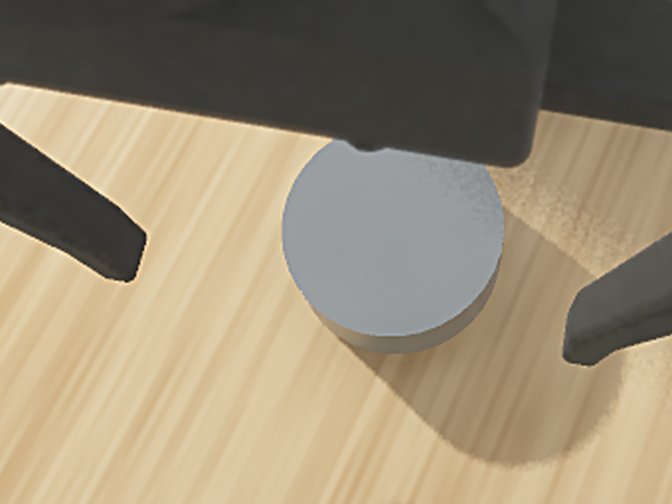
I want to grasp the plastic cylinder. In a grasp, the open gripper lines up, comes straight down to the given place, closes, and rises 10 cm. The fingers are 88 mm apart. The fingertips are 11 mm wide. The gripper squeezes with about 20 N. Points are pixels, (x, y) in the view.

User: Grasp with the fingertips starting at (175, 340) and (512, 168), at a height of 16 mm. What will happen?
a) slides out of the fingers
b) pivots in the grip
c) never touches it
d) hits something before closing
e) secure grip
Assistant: e
